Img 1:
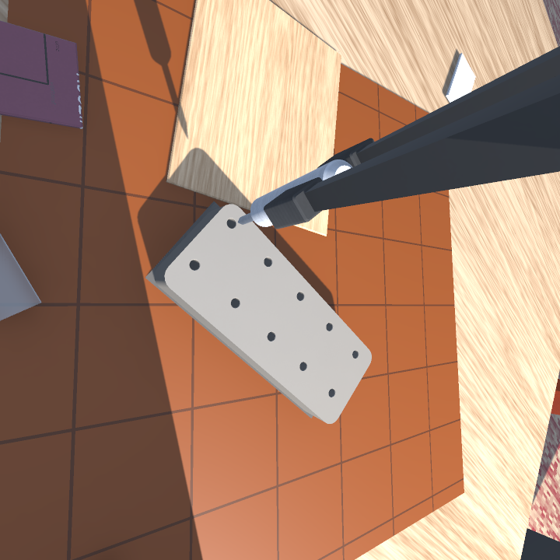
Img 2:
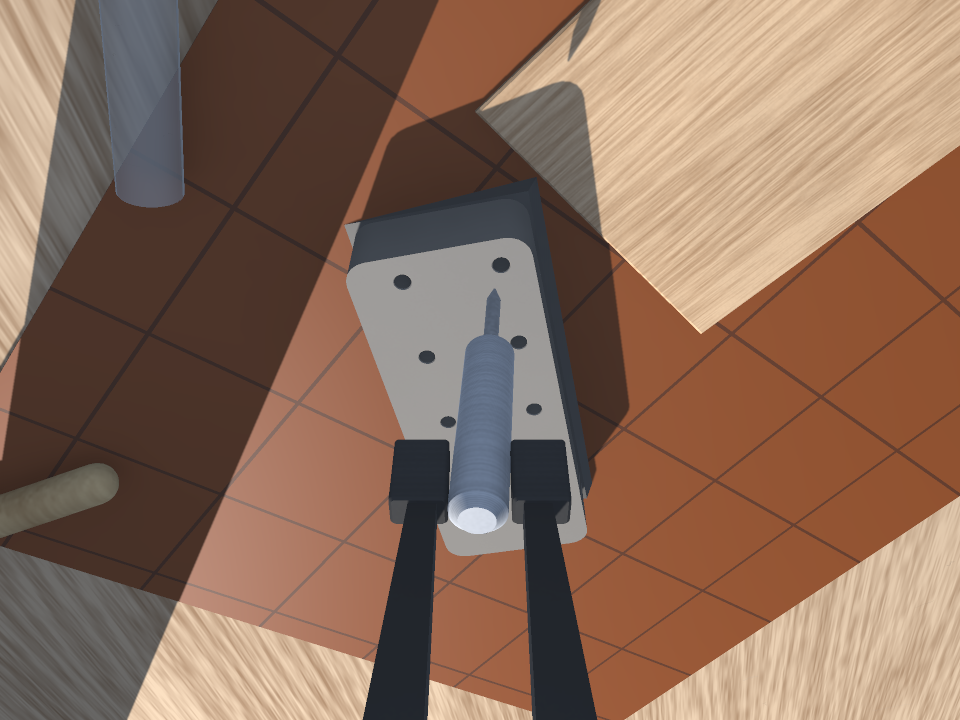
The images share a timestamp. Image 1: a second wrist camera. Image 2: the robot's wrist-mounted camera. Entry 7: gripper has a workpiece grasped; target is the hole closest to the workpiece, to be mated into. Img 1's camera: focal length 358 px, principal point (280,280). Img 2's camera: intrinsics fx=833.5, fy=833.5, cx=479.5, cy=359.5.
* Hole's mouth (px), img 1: (231,223)
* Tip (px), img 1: (238,222)
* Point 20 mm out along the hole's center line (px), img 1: (251,217)
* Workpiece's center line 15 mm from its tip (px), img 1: (251,216)
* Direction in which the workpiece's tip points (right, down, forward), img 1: [-0.45, 0.00, 0.89]
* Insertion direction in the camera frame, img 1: [-0.52, -0.02, 0.85]
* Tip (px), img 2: (494,289)
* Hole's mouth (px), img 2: (501,265)
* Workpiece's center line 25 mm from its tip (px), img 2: (489,350)
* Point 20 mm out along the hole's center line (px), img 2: (502,313)
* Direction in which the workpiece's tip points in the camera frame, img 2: [0.05, -0.60, 0.80]
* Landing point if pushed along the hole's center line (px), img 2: (494,264)
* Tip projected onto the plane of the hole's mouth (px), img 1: (228,225)

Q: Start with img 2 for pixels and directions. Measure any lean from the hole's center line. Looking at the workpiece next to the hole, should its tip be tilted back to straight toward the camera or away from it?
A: Its tip should be tilted back toward the camera.

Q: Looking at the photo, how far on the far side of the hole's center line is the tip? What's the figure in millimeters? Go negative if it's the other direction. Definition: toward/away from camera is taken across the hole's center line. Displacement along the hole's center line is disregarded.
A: 0

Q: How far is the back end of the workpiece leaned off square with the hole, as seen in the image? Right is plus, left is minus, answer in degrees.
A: -3.0°

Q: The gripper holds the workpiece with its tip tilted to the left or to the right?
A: The tip is tilted to the right.

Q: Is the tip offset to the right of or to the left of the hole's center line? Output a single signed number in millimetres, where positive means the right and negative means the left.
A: -2
